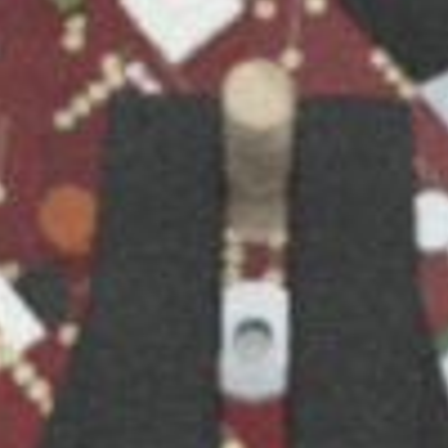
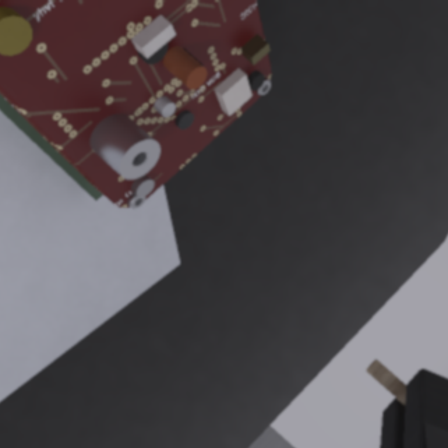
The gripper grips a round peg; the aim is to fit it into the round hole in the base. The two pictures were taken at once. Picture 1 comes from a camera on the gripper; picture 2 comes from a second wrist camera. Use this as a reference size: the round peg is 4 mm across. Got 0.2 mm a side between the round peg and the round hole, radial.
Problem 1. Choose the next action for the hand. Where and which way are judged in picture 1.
It's lined up and straight, so guide it straight in.
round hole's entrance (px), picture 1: [253, 338]
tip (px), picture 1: [256, 215]
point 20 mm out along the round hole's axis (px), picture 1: [253, 315]
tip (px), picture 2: [370, 364]
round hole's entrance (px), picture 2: [140, 159]
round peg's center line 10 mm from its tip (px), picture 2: [401, 391]
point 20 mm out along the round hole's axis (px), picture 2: [198, 211]
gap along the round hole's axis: 78 mm
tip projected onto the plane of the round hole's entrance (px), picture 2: [140, 160]
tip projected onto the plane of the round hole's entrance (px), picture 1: [254, 338]
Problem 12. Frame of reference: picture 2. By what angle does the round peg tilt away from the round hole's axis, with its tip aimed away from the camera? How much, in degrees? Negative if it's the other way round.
-0.2
